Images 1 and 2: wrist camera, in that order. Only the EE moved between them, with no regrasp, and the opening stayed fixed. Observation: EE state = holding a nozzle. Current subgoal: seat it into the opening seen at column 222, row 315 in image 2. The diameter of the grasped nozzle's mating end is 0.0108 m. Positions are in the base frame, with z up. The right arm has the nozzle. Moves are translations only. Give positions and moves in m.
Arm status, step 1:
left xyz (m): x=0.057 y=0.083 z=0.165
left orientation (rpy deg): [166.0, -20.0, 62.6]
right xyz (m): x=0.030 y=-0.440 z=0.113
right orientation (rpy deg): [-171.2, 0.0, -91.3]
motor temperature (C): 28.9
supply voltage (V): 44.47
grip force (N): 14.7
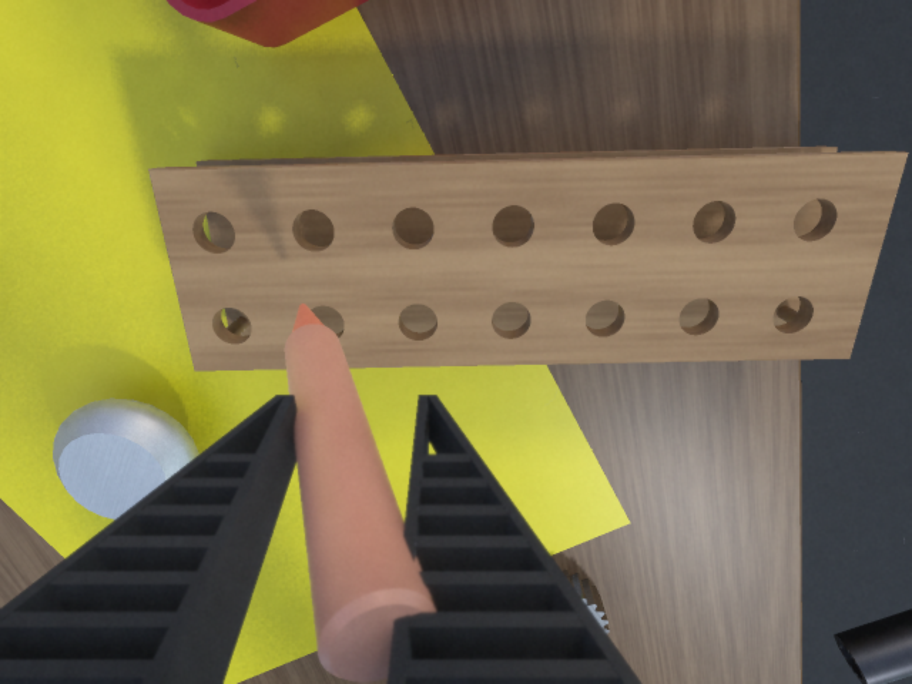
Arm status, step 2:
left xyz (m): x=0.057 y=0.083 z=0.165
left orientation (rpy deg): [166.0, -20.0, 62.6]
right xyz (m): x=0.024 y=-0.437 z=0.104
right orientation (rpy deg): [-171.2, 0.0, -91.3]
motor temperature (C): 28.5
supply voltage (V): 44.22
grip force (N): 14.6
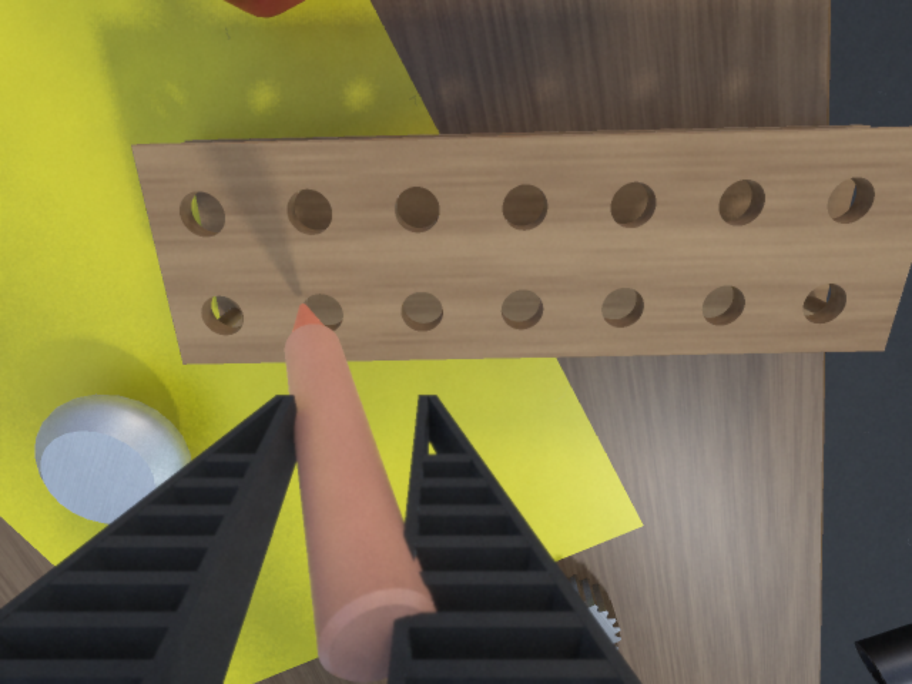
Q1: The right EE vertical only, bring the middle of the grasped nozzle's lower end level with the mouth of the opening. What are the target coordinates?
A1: x=0.024 y=-0.437 z=0.100
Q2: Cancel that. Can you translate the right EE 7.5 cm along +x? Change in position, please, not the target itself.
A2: x=0.075 y=0.000 z=0.000
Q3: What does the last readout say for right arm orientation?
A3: [-171.2, 0.0, -91.3]
